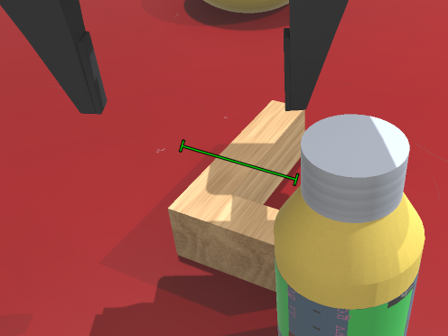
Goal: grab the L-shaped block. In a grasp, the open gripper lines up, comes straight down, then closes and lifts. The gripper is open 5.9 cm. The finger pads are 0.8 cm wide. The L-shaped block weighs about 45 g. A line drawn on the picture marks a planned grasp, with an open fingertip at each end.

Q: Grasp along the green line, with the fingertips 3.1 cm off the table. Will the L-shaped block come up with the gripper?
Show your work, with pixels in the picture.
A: Open fingertips: (182, 145) and (296, 179)
Way in: clear.
Between the pads: nothing. They close 0.3 cm short of it.
Answer: No
